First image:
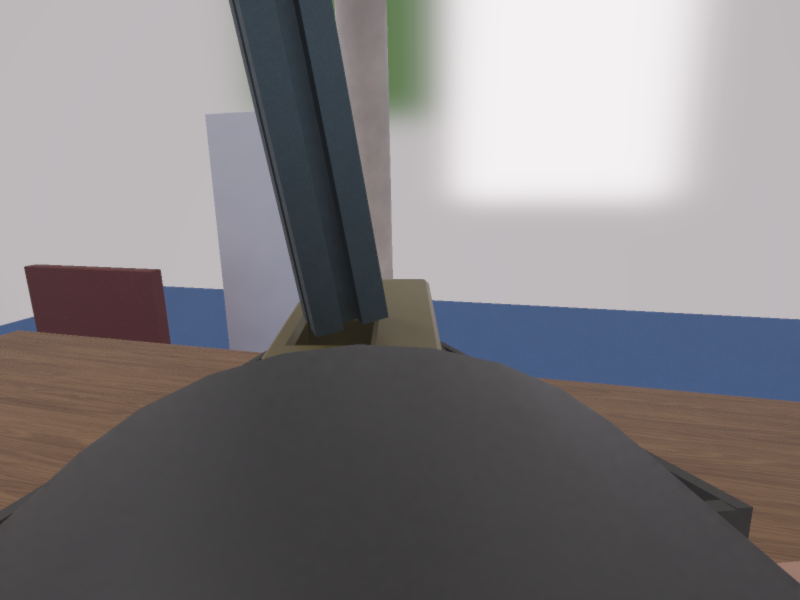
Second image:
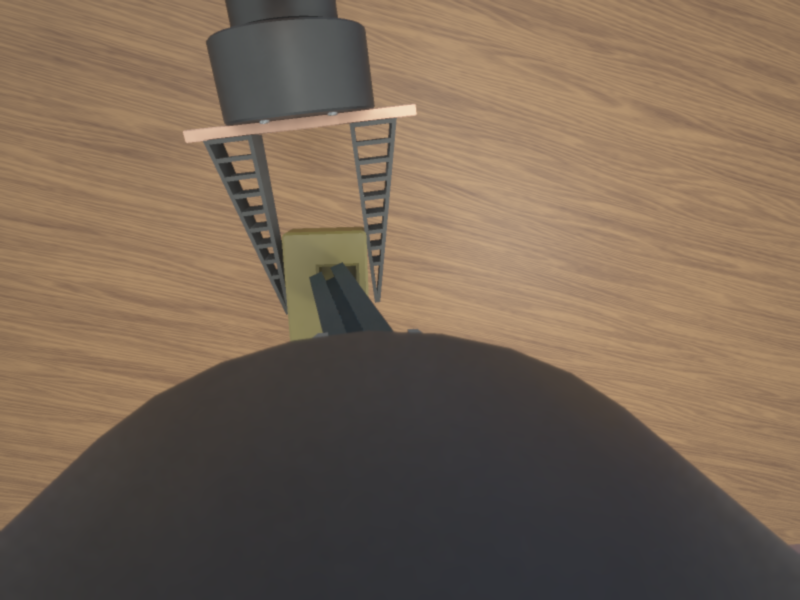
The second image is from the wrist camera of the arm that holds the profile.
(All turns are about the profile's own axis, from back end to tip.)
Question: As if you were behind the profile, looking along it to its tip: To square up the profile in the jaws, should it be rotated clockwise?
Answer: yes
